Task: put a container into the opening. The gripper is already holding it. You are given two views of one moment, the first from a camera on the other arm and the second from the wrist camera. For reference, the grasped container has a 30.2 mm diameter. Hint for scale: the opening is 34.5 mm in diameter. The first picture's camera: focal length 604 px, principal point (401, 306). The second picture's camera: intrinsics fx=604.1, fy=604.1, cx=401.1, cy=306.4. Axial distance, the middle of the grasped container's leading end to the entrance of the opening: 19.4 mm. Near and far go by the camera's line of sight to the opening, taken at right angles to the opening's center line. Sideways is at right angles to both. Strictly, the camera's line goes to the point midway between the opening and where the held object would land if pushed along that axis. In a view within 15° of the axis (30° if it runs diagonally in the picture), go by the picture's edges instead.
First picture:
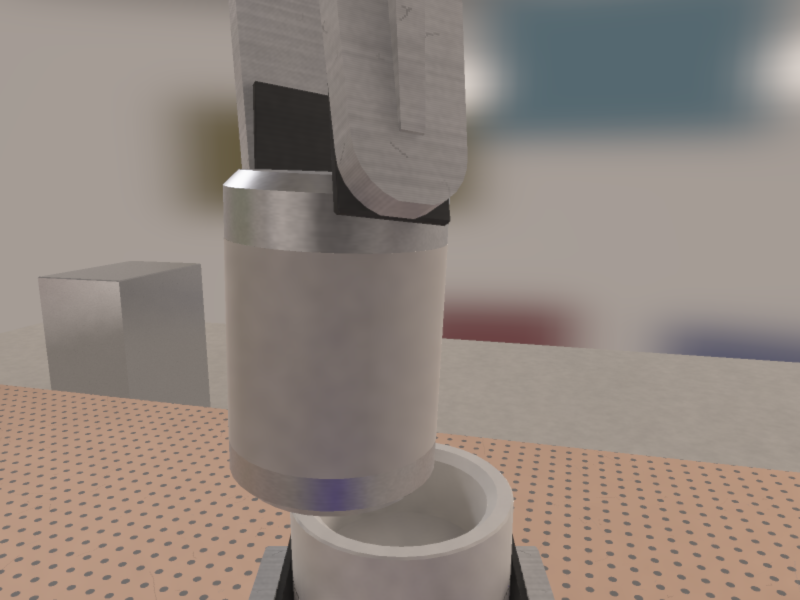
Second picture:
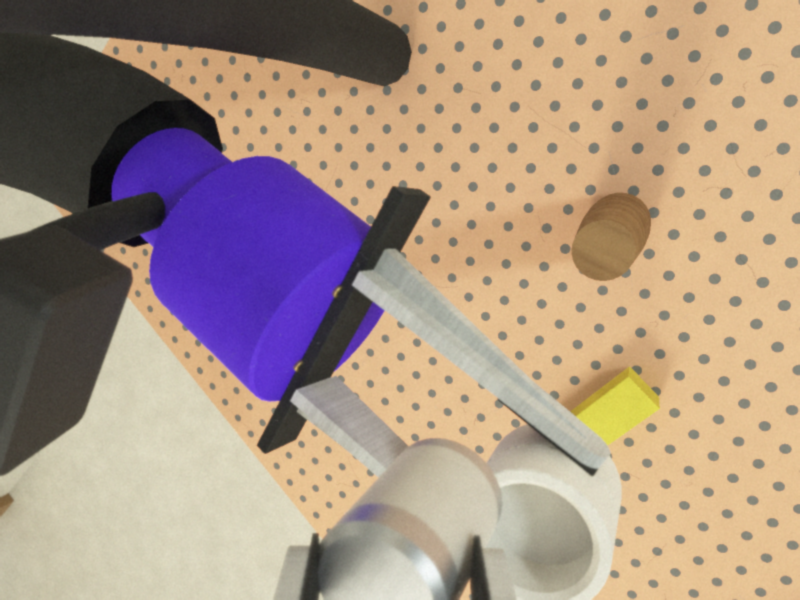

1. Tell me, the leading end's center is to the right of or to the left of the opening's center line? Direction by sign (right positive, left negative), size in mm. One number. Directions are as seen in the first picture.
-11.7

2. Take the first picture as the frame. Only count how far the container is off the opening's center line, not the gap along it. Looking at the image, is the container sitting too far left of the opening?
Yes

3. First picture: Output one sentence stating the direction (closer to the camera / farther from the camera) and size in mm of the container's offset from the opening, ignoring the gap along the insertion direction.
The container is 27.0 mm closer to the camera.

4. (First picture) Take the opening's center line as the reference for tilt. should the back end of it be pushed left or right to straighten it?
left

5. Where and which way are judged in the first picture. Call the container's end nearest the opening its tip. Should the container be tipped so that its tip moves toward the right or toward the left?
Its tip should move toward the right.
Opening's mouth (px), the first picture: (401, 488)
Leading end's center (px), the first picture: (333, 467)
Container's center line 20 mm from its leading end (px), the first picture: (336, 340)
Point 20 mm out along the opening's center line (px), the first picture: (401, 395)
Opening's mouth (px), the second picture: (530, 542)
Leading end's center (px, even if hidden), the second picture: (448, 488)
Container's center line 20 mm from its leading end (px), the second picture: (419, 530)
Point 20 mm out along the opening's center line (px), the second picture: (514, 584)
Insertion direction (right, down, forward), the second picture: [0.40, -0.19, 0.90]
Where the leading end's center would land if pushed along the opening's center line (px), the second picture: (470, 457)
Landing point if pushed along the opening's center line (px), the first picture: (336, 579)
